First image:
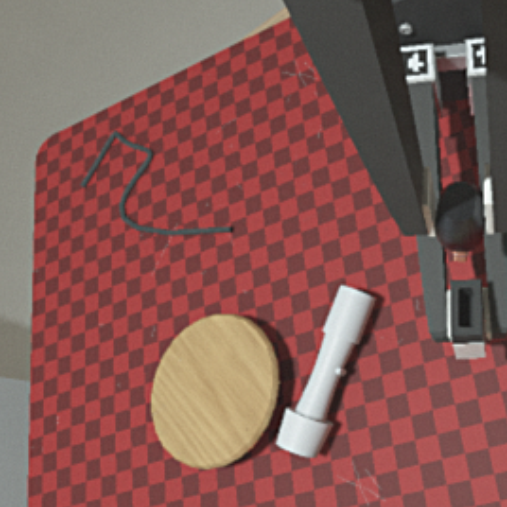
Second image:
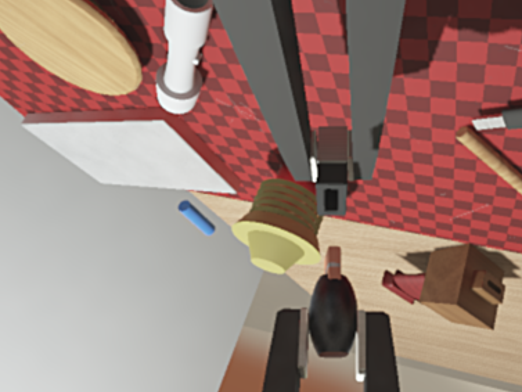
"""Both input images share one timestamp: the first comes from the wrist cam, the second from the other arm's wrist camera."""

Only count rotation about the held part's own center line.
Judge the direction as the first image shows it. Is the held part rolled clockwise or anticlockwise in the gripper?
Clockwise
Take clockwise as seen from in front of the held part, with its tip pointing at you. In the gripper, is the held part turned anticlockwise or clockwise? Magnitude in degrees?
Anticlockwise, 7°
